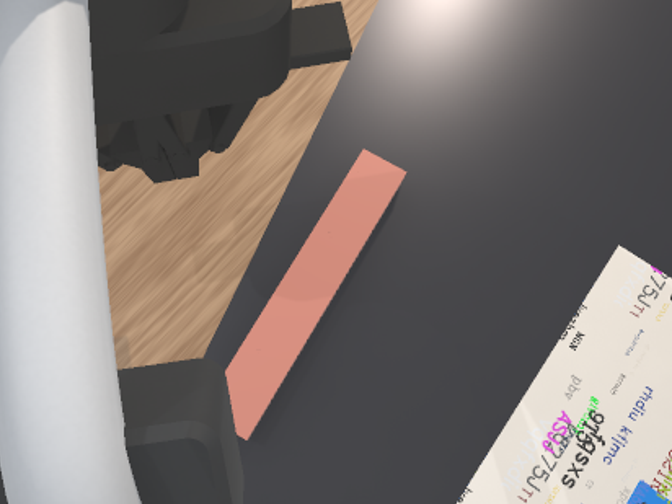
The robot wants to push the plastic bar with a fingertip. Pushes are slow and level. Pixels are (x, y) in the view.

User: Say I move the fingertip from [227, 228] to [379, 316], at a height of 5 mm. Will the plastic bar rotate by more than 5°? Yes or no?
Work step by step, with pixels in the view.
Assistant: In the view, it goes mostly right.
The center of mass is at [307, 289].
The push's line passes above the center of mass.
Pushing right, above the center of mass, turns it clockwise.
Answer: Yes
